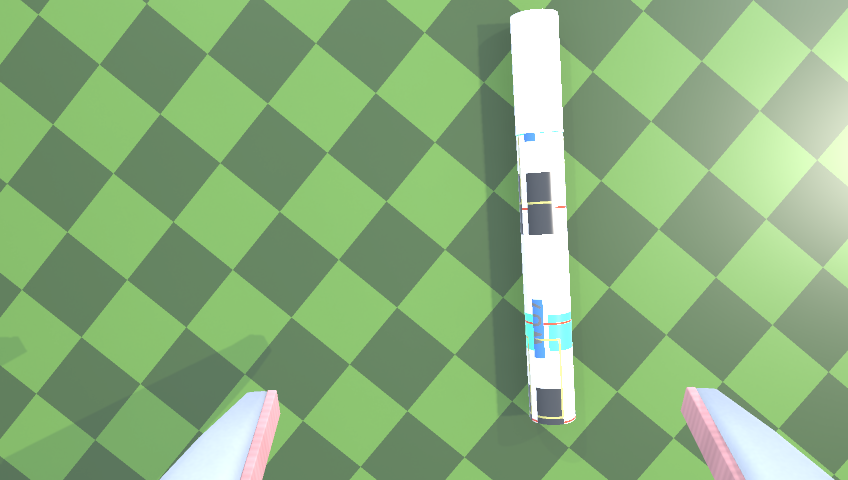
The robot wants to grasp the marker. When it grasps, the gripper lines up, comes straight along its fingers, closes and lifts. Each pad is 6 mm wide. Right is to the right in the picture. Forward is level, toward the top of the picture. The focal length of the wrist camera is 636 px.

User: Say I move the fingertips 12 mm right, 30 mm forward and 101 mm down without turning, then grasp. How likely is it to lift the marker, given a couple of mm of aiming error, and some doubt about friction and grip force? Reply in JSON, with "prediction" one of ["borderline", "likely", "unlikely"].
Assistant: {"prediction": "borderline"}

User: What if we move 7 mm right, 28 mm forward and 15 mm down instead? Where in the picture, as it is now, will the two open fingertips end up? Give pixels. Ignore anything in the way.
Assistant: [325, 248] and [690, 245]

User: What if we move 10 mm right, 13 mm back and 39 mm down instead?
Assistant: [356, 402] and [661, 400]

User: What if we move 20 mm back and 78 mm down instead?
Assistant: [337, 383] and [581, 381]

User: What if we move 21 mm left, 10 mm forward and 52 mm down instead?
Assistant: [247, 302] and [530, 300]

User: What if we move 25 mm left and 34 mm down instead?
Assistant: [208, 356] and [524, 354]
